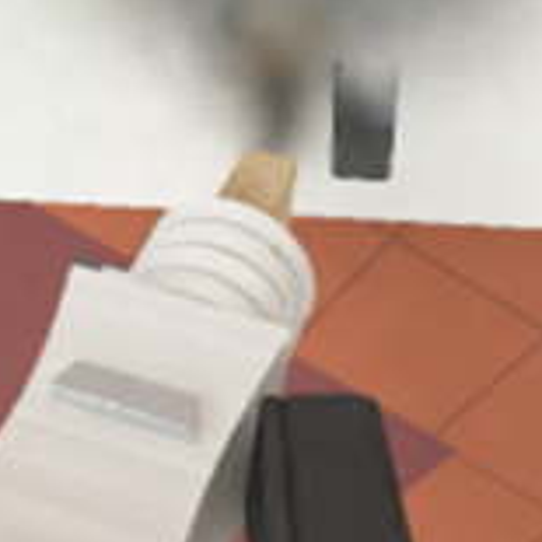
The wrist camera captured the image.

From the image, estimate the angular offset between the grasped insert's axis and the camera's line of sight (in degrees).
42°
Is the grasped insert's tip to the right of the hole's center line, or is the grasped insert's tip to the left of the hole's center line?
left
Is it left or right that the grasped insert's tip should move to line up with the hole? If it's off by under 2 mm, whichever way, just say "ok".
right
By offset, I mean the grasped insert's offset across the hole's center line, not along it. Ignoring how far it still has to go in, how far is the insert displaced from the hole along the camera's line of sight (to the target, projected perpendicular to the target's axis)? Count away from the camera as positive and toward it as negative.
+6 mm
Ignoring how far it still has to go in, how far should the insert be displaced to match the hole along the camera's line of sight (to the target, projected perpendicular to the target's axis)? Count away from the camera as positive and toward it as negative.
-6 mm
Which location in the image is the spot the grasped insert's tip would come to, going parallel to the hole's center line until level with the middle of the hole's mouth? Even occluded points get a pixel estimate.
[274, 155]
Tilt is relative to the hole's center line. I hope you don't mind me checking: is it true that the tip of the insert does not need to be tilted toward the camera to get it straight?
Yes
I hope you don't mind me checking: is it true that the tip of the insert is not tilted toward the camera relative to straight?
No
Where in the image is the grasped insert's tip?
[264, 205]
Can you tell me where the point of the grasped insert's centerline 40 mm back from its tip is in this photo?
[137, 458]
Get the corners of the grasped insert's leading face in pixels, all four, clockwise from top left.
[243, 146], [299, 161], [284, 259], [232, 245]
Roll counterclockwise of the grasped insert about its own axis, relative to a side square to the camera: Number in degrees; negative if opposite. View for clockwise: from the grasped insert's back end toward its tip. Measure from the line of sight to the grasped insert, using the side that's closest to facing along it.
15
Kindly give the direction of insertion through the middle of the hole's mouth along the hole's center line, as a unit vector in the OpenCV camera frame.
[0.19, -0.65, 0.74]
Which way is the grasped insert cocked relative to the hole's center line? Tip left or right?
right
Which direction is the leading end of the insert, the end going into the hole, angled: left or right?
right
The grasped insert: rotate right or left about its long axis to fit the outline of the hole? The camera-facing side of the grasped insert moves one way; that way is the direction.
left
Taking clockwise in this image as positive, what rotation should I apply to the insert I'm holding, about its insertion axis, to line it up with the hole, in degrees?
-7°
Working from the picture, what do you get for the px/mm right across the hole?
8.7
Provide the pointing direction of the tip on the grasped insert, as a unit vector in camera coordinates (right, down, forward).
[0.37, -0.67, 0.64]
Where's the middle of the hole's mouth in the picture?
[363, 122]
